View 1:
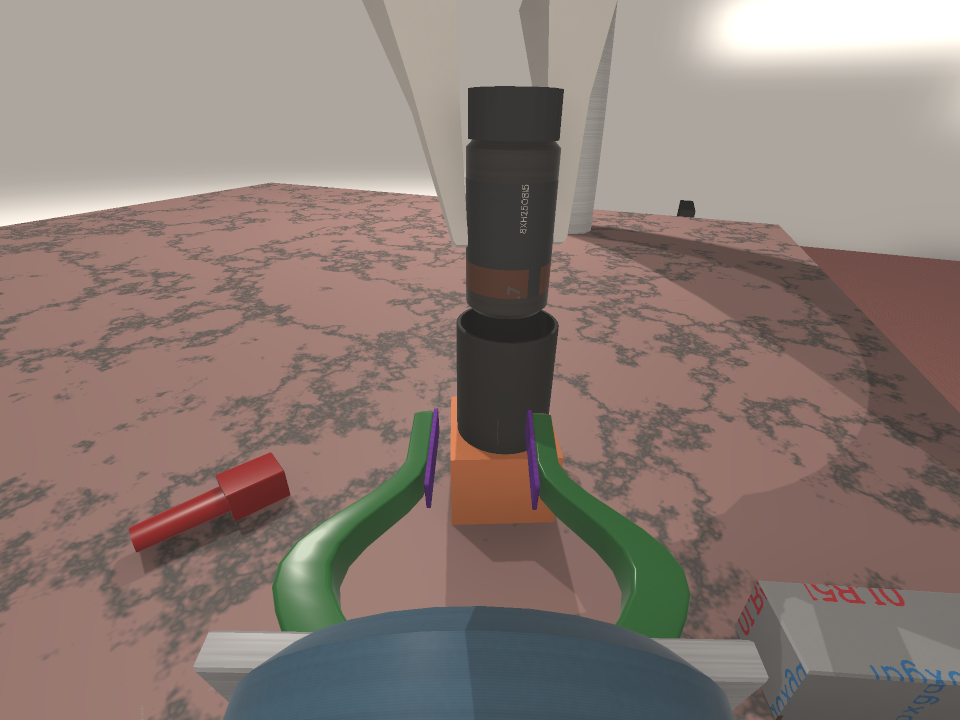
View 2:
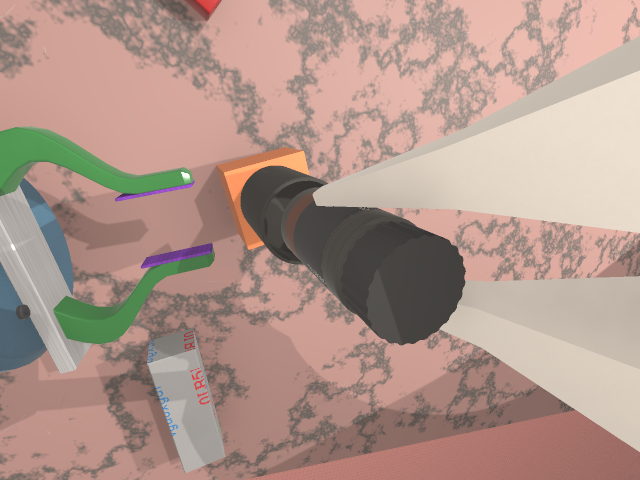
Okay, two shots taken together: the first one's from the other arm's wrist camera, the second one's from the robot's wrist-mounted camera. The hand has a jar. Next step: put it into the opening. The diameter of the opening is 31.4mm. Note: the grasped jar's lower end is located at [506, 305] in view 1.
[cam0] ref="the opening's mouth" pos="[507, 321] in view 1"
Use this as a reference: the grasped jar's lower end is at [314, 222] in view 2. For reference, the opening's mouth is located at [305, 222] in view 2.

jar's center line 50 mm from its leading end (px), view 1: [513, 137]
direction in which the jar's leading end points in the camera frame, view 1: [-0.01, 0.88, 0.48]
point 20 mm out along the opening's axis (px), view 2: [325, 237]
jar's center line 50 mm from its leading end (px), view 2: [389, 272]
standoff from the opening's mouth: 4.7 mm
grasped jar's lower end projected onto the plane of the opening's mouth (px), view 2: [310, 219]
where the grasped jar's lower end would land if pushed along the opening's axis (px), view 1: [505, 318]

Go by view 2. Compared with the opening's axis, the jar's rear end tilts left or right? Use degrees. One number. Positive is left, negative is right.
0

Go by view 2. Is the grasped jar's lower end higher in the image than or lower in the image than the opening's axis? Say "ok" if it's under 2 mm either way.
ok

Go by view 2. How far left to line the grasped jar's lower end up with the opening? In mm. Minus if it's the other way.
2.0

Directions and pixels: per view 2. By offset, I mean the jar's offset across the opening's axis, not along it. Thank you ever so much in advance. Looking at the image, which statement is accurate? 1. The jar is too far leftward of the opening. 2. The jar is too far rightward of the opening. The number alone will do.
2
